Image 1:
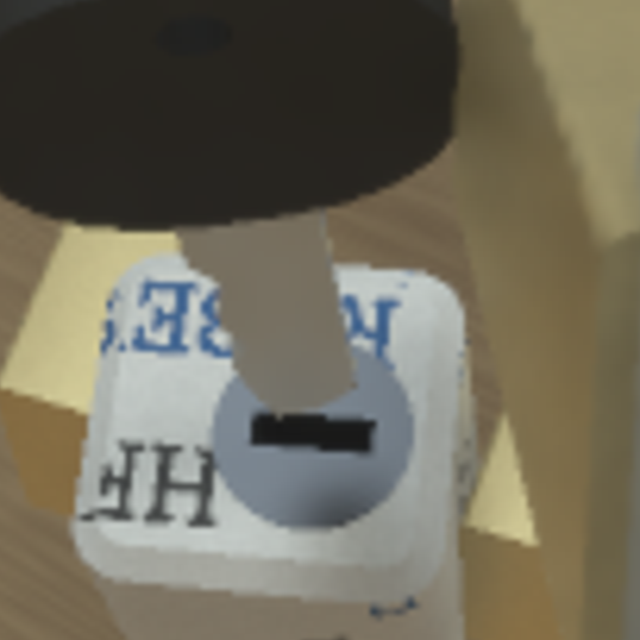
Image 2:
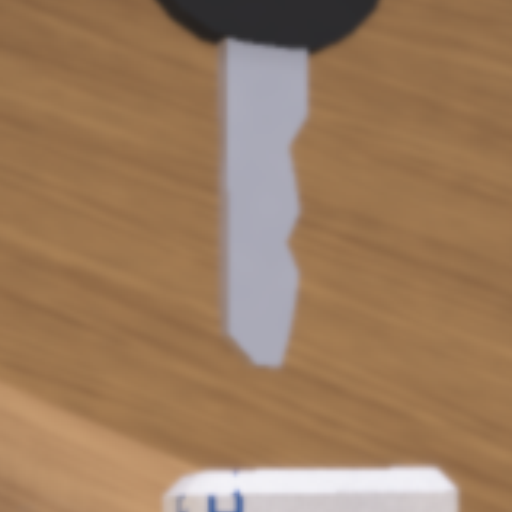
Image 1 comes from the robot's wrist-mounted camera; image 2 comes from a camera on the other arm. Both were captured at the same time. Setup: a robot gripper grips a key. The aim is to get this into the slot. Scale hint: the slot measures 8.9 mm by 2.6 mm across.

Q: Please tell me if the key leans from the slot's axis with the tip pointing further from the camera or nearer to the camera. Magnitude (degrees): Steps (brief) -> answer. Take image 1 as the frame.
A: If it were straight, the key would be seen about 21° from end-on
It's seen about 23° from end-on
Its back end leans 23 - 21 = 2° further from the camera, so its tip points nearer to the camera
=> Nearer, 2°
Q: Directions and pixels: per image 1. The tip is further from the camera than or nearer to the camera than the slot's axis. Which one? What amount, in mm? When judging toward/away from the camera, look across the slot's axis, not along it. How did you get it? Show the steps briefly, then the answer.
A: Image 1: tip at [295, 397], slot at [312, 432]
Image 2: tip at [264, 366], slot at [268, 474]
Let g be the gap along the axis, d the offset away from image 1's camera, and s the offset to the right in image 1
s ≈ -0.5 mm
In image 1 it looks 2.6 mm out along the axis: 0.35 g + 0.94 d = 2.6
In image 2 it looks 10.8 mm out along the axis: 1.0 g + 0.02 d + 0.01 s = 10.8
Solving: g = 10.8 mm, d = -1.3 mm
=> Nearer, 1.3 mm
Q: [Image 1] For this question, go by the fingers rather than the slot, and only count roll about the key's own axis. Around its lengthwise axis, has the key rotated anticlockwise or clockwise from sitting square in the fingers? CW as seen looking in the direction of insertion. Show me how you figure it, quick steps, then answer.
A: Across its tip, its midline runs from [276, 399] to [314, 394]
Square in the fingers, that would run from [276, 398] to [314, 396]
So it's rolled about 5° anticlockwise
=> Anticlockwise
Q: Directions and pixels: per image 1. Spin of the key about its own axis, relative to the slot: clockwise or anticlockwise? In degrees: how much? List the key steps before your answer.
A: Across its tip, its midline runs from [276, 399] to [314, 394]
Matched to the slot, that would run from [276, 395] to [314, 398]
So it's rolled about 13° anticlockwise
=> Anticlockwise, 13°
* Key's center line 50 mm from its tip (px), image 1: [195, 25]
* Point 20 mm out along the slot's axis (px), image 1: [285, 327]
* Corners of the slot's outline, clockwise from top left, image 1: [253, 410], [375, 419], [372, 454], [249, 444]
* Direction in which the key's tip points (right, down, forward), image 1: [0.13, 0.50, 0.86]
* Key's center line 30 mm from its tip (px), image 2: [263, 52]
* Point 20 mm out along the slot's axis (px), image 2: [264, 271]
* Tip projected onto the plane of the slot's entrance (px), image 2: [266, 474]
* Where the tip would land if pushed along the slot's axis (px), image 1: [309, 451]
